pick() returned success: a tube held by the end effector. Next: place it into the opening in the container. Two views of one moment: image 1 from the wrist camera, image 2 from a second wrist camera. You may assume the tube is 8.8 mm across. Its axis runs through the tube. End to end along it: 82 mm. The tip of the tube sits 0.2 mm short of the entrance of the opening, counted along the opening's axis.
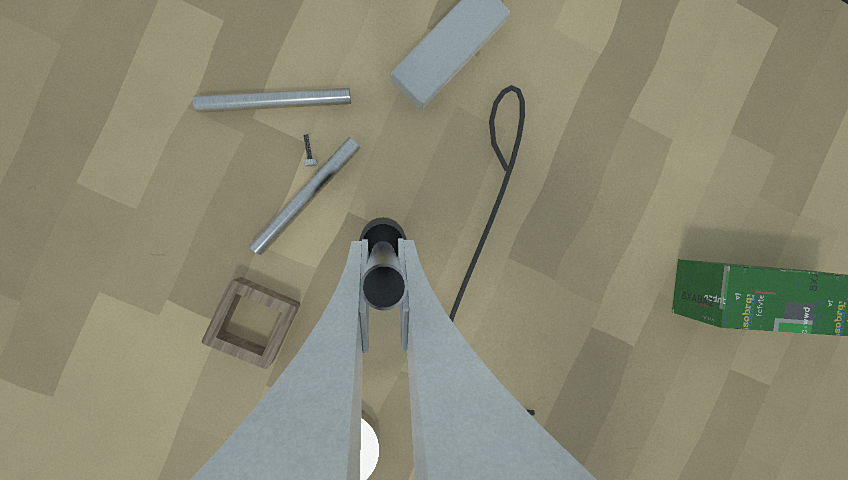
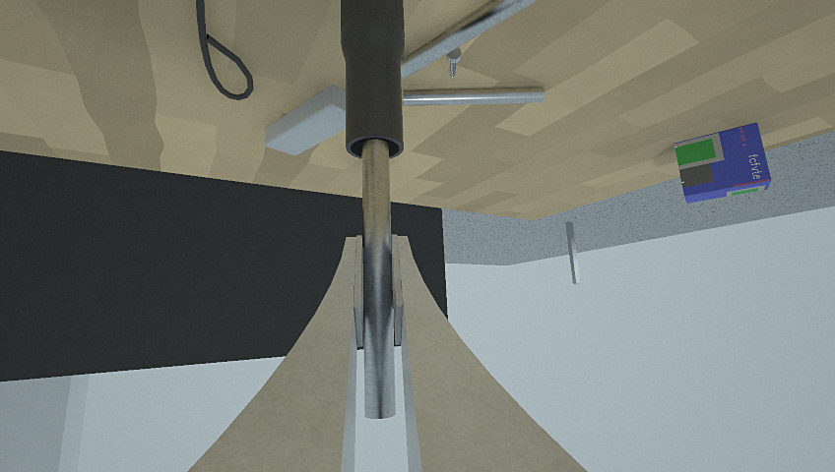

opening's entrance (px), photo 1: (383,244)
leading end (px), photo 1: (382,252)
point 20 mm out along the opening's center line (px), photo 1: (383,247)
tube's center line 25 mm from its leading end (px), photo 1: (383,258)
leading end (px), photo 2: (375,145)
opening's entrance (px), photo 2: (375,148)
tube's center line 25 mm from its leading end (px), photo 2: (376,219)
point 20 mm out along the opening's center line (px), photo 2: (376,206)
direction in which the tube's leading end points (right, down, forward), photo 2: [-0.04, -0.98, 0.20]
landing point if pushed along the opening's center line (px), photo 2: (375,144)
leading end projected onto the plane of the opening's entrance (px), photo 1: (382,252)

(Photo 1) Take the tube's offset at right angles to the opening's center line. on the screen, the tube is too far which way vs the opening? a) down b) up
a

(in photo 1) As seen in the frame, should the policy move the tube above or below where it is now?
Above

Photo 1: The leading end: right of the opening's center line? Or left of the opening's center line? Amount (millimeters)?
0.1 mm left
